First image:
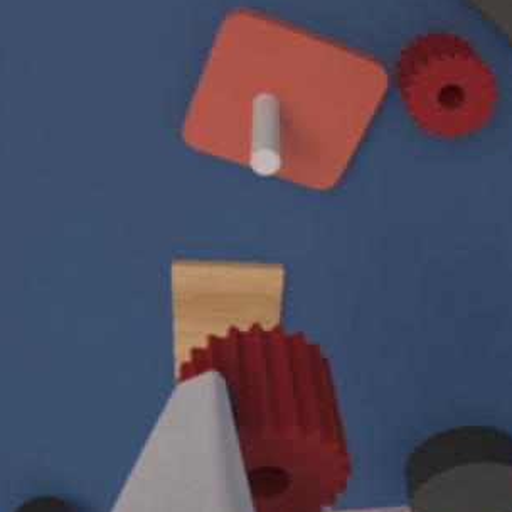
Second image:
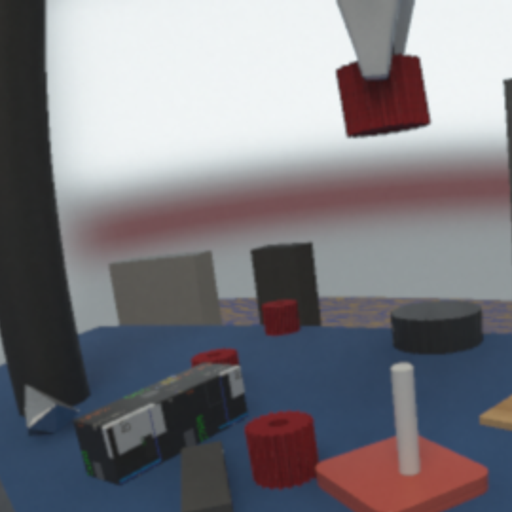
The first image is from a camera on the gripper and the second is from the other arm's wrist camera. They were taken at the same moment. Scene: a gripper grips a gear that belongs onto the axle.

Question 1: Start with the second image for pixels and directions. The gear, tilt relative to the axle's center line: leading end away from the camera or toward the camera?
toward
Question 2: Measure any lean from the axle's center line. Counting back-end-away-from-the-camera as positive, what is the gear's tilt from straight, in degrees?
3 degrees
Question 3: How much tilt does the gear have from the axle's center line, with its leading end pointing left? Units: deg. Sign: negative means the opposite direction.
-4
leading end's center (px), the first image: (254, 381)
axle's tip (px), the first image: (265, 163)
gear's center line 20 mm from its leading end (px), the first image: (263, 468)
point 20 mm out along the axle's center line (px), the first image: (265, 201)
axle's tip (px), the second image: (401, 365)
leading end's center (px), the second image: (388, 130)
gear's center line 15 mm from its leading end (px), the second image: (381, 86)
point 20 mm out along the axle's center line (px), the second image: (397, 310)
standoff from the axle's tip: 81.1 mm
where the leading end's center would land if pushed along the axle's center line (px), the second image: (408, 365)
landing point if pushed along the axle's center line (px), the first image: (258, 167)
